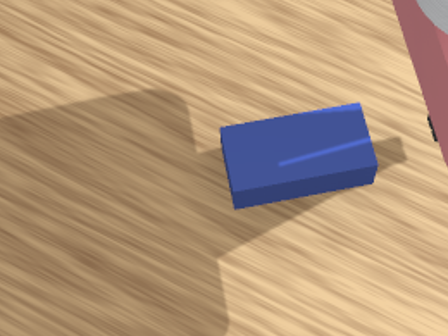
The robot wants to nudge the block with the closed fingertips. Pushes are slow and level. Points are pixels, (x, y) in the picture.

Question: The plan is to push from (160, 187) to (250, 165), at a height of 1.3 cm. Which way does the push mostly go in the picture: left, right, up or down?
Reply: right

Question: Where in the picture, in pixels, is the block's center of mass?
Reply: (297, 155)

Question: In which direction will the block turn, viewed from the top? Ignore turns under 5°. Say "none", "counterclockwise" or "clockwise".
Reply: none
